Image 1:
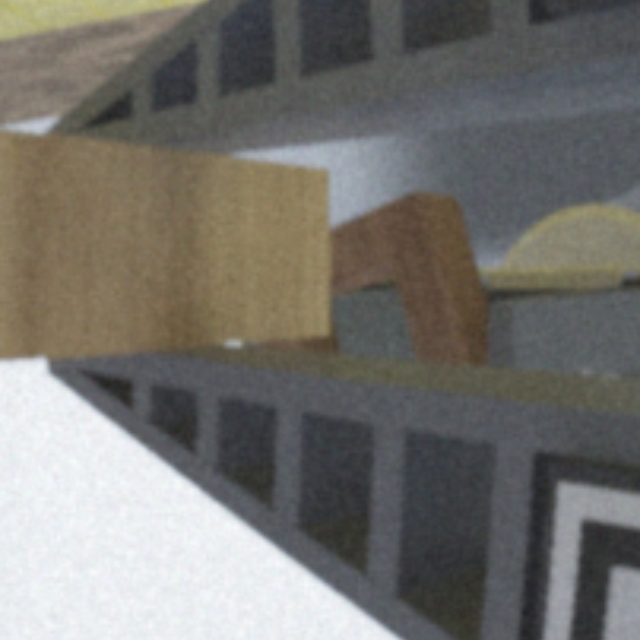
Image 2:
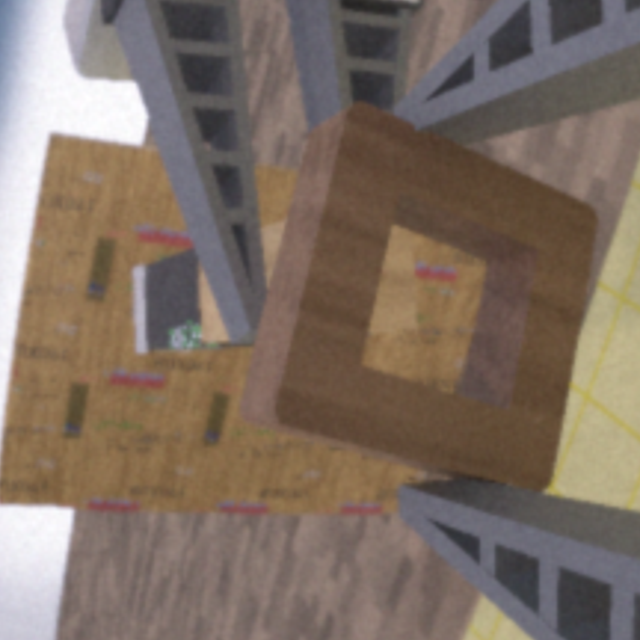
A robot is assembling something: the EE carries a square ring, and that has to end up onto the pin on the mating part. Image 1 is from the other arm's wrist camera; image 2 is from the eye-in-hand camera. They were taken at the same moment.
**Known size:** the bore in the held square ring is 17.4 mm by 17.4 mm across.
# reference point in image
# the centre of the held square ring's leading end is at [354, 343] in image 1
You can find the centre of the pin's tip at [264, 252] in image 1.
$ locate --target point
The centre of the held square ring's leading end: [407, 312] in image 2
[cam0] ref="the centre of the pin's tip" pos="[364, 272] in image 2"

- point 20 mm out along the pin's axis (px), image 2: [442, 256]
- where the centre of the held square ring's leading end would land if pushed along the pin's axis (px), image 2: [290, 325]
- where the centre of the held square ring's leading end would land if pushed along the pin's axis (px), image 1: [211, 359]
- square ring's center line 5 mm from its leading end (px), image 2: [432, 307]
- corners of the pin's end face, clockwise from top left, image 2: [308, 211], [411, 215], [417, 329], [313, 332]
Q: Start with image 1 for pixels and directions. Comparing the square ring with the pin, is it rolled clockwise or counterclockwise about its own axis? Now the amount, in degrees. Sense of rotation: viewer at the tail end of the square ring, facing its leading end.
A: 18° clockwise
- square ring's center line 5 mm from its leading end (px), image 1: [374, 342]
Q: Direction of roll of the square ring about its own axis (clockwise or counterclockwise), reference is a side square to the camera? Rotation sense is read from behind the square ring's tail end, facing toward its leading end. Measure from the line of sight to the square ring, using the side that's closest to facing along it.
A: clockwise
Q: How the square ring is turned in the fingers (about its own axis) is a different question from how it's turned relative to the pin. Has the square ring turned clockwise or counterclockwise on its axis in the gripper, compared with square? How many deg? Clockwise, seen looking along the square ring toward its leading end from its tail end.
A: 17° clockwise
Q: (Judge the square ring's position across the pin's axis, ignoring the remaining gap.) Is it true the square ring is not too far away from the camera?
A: No
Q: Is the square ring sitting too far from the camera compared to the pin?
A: Yes
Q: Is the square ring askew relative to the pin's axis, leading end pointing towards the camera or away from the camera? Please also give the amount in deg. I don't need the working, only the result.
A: 2° away
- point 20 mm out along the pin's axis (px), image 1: [361, 254]
